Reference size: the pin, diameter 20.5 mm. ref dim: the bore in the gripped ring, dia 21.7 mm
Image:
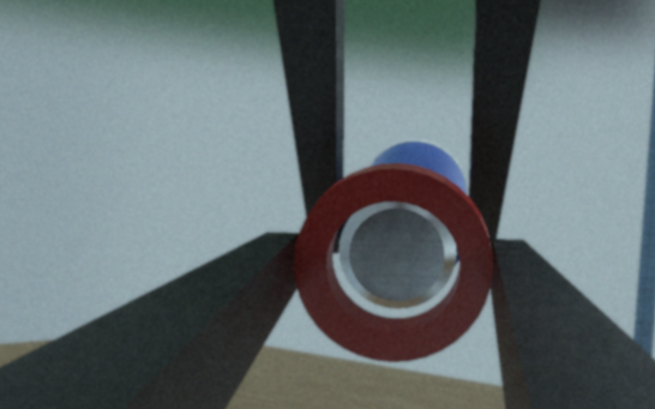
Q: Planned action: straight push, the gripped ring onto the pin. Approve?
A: Yes. It's lined up and straight, so push it straight on.

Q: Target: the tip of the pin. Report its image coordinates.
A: [396, 255]

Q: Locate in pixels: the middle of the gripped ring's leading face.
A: [396, 257]

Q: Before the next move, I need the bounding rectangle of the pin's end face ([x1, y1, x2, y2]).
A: [349, 208, 444, 300]

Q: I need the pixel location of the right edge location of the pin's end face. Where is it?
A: [444, 255]

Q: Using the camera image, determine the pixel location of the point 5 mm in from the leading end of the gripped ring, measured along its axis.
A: [394, 264]

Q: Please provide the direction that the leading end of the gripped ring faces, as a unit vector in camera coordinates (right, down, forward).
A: [0.01, -0.19, 0.98]

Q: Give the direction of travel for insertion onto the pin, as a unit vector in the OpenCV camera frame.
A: [0.01, -0.19, 0.98]

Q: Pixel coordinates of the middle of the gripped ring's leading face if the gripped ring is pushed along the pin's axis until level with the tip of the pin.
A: [396, 255]
